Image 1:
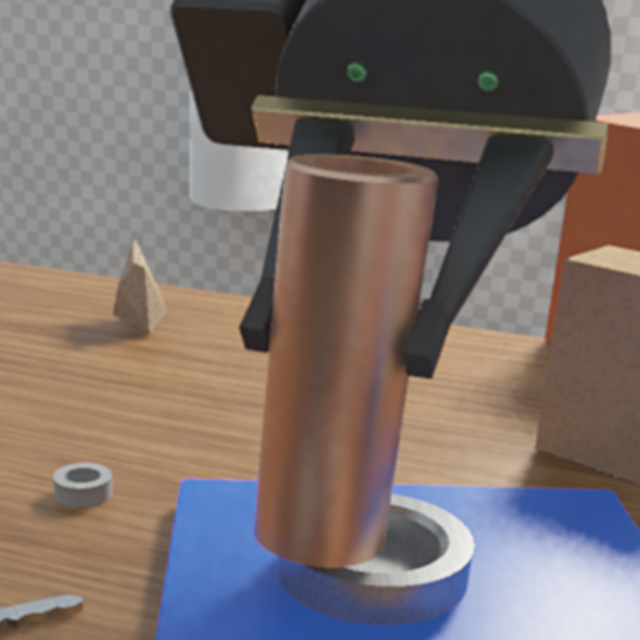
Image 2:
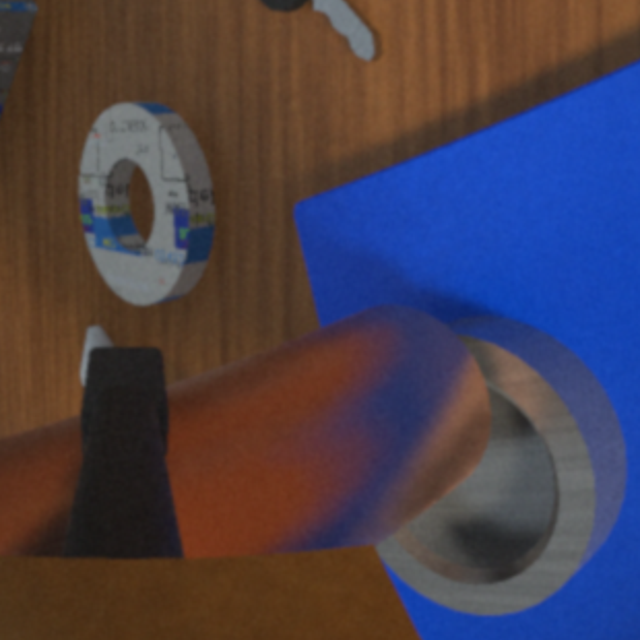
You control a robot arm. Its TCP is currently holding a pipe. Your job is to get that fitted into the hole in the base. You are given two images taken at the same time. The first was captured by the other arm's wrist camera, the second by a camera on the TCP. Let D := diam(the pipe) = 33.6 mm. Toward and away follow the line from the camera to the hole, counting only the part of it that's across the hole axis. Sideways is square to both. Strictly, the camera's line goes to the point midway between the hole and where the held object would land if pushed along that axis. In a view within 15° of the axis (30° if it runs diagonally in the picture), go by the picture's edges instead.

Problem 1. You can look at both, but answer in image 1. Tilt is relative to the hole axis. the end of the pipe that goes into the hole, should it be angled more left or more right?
right

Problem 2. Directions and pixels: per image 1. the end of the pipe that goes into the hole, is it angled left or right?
left

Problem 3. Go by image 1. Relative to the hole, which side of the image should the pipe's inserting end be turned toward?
Right

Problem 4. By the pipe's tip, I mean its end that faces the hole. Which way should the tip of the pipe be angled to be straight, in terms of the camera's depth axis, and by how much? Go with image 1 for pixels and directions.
Away from the camera, 2°

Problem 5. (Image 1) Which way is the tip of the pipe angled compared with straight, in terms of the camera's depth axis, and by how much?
Toward the camera, 2°

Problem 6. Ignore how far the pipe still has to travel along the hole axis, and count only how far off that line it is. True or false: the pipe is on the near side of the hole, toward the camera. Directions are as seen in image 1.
True

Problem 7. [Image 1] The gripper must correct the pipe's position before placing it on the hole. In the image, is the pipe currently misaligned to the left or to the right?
To the left

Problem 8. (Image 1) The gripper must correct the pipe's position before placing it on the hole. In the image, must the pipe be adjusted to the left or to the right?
To the right
